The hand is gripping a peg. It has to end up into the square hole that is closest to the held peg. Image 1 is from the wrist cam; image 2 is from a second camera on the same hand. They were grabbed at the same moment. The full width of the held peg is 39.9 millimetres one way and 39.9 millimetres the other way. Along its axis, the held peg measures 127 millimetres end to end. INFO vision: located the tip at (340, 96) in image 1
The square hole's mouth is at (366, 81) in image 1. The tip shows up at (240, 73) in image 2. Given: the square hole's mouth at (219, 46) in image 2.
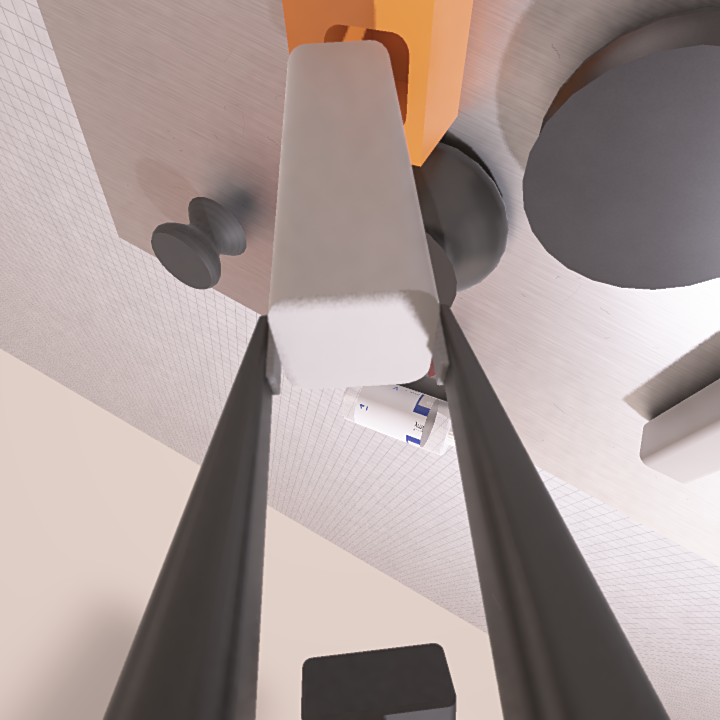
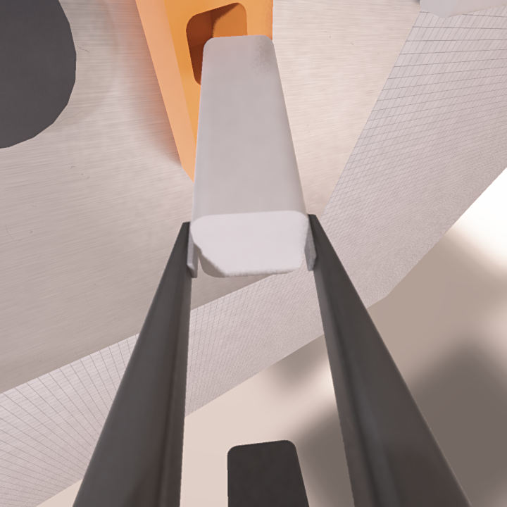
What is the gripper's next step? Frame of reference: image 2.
Swing the peg's back end 20° up in the image and 22° farther from the camera, pivoting on its tip. Move the peg 3.9 mm up in the image and 2.3 mm closer to the camera. Then slide it straight in.
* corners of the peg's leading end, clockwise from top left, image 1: (284, 45), (390, 38), (388, 140), (299, 145)
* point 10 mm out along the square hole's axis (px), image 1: (356, 90)
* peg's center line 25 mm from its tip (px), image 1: (342, 129)
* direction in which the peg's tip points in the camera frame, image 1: [-0.05, -0.82, 0.57]
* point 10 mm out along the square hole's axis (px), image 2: (227, 53)
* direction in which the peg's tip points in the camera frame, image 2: [-0.05, -0.82, 0.57]
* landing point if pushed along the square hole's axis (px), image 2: (218, 54)
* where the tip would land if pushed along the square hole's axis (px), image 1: (368, 70)
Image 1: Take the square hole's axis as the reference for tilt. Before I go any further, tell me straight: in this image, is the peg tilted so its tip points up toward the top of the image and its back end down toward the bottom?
Yes
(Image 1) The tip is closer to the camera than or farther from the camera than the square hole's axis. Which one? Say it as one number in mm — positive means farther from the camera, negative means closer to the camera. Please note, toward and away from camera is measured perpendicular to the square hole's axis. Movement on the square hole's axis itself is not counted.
-3.9
